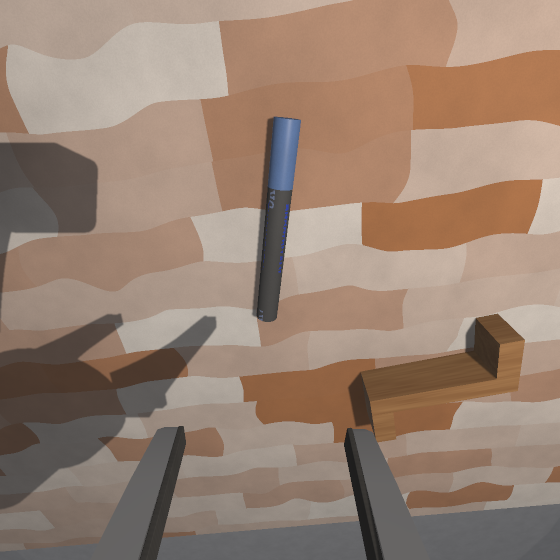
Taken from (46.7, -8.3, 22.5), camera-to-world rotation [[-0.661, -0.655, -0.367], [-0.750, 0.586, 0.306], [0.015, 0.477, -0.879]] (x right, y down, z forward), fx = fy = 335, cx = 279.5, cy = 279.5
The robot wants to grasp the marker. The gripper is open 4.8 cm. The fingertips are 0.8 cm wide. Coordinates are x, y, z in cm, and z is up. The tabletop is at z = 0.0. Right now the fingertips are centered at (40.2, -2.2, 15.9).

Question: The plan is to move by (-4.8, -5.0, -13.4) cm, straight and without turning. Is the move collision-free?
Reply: Yes.

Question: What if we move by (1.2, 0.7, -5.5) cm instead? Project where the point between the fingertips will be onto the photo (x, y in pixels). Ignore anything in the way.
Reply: (238, 318)

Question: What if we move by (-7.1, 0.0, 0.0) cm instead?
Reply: (392, 525)

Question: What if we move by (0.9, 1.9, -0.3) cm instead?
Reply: (203, 439)

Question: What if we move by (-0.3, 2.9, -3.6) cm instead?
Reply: (221, 393)
